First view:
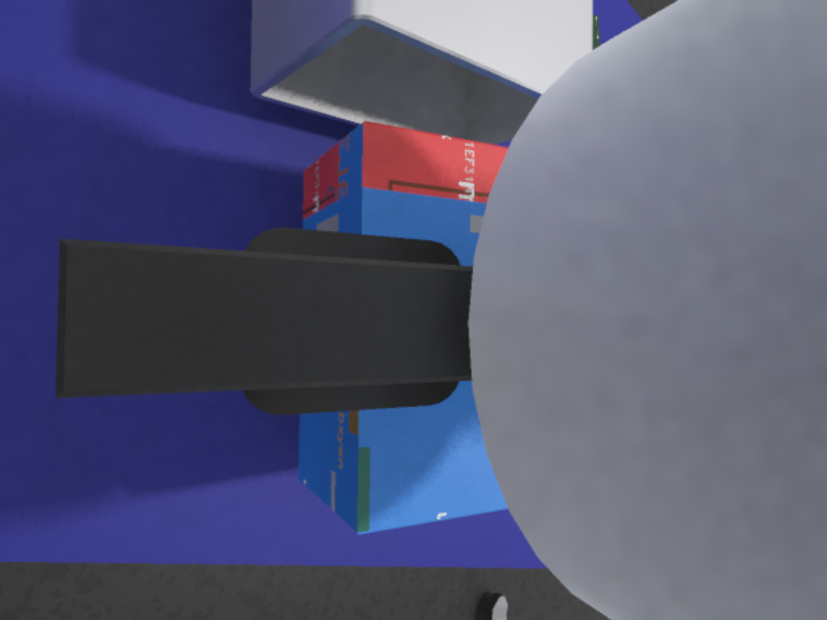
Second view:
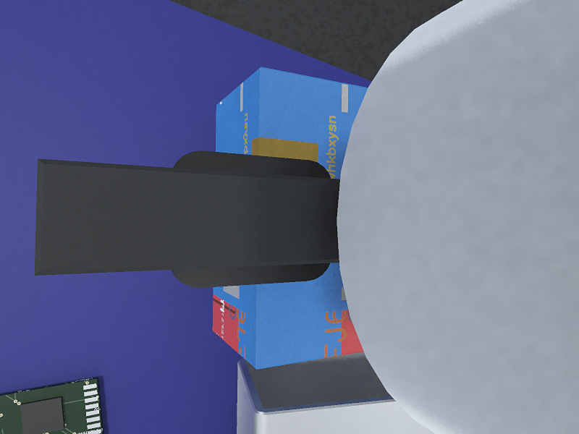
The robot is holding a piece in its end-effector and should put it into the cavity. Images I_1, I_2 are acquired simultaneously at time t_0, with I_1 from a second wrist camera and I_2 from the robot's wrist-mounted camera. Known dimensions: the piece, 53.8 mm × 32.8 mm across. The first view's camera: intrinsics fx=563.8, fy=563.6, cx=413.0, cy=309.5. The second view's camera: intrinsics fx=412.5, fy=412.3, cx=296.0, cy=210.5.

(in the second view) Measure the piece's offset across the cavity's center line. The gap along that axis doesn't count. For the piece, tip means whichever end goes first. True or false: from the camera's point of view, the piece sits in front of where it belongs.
True

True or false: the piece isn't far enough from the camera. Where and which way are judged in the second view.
True

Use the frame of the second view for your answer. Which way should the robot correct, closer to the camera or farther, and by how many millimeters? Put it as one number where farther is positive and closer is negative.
+3 mm

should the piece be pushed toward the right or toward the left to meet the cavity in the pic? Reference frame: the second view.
toward the right

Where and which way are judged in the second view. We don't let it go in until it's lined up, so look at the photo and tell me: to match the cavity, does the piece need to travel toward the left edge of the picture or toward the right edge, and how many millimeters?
Toward the right edge, 7 mm
